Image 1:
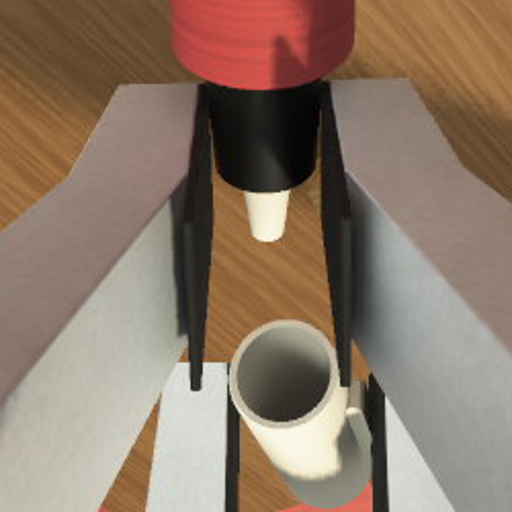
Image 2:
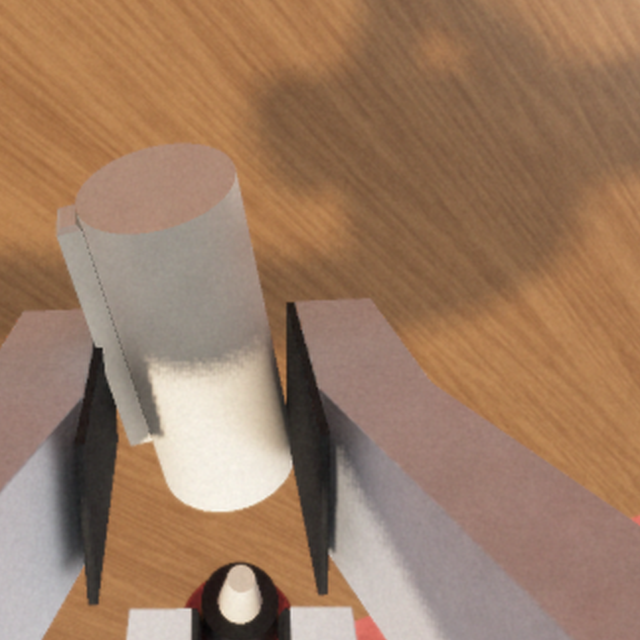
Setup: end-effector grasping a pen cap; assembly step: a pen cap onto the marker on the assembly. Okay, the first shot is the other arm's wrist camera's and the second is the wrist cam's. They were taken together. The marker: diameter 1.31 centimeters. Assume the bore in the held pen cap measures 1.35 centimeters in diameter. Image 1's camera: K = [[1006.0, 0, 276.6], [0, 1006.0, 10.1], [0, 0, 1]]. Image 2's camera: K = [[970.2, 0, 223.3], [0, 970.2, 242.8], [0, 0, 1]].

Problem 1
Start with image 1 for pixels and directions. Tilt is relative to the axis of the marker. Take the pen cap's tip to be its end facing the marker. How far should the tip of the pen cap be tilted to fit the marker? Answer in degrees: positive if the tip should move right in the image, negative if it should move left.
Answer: +11°
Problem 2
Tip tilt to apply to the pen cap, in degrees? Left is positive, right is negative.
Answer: -11°
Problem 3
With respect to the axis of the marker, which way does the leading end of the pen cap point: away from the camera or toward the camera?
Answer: toward
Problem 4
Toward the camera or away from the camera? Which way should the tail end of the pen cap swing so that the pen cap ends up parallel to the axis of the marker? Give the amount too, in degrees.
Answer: toward, 19°
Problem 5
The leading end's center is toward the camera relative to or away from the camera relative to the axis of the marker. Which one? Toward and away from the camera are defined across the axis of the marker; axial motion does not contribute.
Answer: away
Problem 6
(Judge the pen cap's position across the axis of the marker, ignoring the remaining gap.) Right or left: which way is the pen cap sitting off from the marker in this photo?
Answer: right
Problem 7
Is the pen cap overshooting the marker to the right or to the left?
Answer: right
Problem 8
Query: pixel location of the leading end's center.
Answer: [283, 372]
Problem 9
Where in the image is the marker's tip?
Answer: [267, 230]
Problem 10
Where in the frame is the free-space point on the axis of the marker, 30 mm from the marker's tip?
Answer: [271, 397]
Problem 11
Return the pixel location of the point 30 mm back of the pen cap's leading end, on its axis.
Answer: [317, 441]
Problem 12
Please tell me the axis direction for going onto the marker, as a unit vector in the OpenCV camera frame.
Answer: [-0.01, -0.86, -0.50]
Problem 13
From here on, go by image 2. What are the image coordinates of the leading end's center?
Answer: [229, 459]
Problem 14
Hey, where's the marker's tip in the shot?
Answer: [241, 578]
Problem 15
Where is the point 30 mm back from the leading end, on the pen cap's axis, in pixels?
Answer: [175, 260]
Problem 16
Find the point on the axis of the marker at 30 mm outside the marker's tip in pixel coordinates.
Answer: [245, 499]
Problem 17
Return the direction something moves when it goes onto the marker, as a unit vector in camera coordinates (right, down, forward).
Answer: [0.00, 0.59, 0.81]
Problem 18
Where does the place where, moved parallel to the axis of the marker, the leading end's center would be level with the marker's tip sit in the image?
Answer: [228, 546]
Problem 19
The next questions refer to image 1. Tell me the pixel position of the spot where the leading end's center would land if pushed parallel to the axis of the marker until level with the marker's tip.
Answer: [281, 203]
